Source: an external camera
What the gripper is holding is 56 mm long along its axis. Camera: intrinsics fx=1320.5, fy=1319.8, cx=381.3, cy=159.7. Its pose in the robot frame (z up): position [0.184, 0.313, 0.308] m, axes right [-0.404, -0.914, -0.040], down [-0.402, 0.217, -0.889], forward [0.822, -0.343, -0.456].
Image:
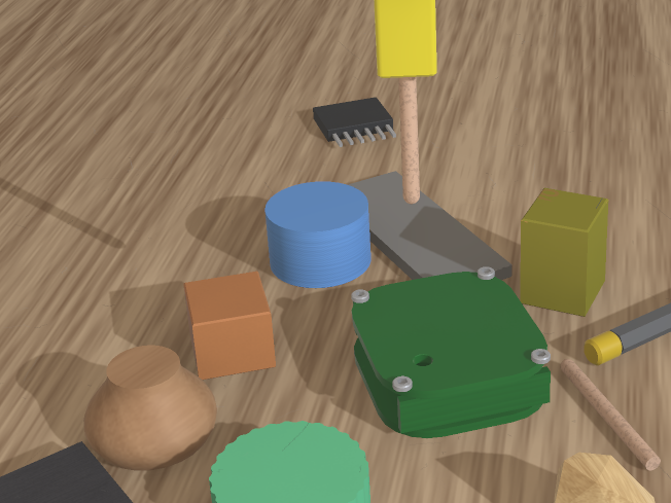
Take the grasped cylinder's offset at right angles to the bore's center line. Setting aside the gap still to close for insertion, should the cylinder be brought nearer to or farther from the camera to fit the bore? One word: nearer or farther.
nearer
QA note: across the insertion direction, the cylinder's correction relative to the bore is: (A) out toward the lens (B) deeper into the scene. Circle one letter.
A
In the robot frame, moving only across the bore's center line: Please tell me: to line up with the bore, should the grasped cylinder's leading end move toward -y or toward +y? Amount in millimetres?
1 mm -y
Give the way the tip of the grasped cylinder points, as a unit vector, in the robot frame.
[0.00, 0.00, -1.00]
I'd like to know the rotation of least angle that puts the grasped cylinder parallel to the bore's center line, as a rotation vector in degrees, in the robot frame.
[0, 0, 0]
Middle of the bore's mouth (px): (422, 360)
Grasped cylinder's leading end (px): (411, 202)
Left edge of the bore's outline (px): (413, 360)
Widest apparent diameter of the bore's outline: 19 px
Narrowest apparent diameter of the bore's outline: 11 px
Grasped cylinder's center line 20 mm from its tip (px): (409, 143)
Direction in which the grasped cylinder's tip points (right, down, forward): [0.04, 0.89, 0.46]
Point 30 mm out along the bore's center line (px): (420, 280)
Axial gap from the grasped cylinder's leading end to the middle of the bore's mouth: 56 mm
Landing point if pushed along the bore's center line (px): (416, 355)
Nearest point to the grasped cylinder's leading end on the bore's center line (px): (418, 206)
